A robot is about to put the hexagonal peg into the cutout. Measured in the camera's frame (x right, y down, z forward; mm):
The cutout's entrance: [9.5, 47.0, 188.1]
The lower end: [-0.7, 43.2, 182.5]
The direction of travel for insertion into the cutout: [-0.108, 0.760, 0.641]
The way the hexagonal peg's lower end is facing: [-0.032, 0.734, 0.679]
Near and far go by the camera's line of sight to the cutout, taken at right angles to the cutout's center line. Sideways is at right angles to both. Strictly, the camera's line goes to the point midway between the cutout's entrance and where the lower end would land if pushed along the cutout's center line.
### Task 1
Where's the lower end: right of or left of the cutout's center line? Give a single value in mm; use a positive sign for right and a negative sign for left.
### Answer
-10.3

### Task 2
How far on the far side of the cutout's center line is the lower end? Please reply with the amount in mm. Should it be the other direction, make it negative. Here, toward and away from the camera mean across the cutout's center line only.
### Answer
-3.7

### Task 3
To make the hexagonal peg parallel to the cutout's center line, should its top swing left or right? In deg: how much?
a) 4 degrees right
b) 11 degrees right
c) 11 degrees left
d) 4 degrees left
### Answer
a

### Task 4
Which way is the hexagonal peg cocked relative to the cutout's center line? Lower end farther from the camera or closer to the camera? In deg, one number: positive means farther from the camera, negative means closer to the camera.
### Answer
3
